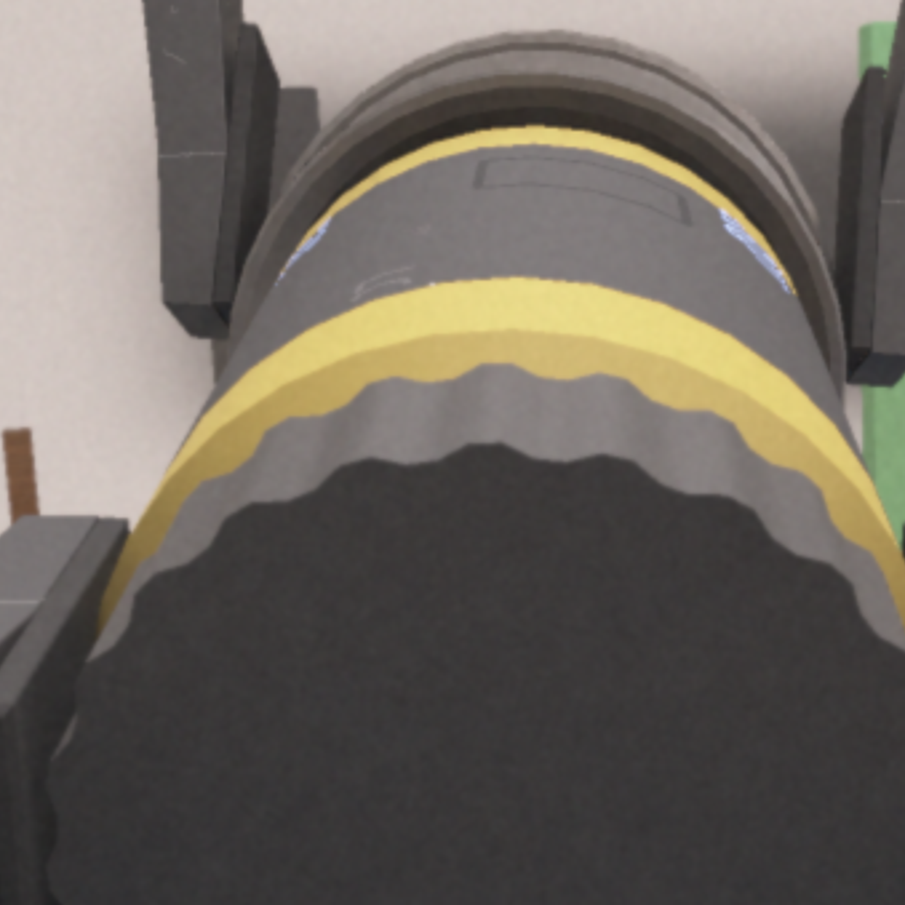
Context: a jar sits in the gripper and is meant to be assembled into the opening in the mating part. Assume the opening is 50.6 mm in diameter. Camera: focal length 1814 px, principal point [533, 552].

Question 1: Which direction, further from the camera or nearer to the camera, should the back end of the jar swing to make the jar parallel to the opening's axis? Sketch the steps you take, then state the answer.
Leading end at [534, 405]
50 mm back along its center line: [516, 666]
If it were straight, that would be at [502, 625]
The difference has a component of 40.0 px further from the camera
At about 14.68 px/mm, that's 40.0 / 14.68 = 2.7 mm
Its back end leans asin(2.7 / 50) = 3° that way, so its leading end points nearer to the camera
Answer: nearer
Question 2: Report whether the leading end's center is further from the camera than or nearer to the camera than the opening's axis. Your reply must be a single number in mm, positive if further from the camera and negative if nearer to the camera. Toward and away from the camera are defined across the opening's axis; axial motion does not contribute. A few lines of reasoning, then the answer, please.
Leading end at [534, 405], opening at [534, 387]
Gap along the axis ≈ 8.6 mm
Pushed straight in, it lands at [538, 380]
Its miss has a component of 7.8 px nearer to the camera
Scale that way ≈ 10.47 px/mm
Offset = 7.8 / 10.47 = 0.7 mm
Answer: -0.7
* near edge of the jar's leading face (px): [572, 150]
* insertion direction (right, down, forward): [0.04, -0.35, 0.94]
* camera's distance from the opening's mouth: 16.9 cm
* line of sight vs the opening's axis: 15°
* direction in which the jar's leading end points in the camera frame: [0.02, -0.40, 0.92]
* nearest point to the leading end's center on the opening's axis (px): [530, 413]
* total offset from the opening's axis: 0.8 mm
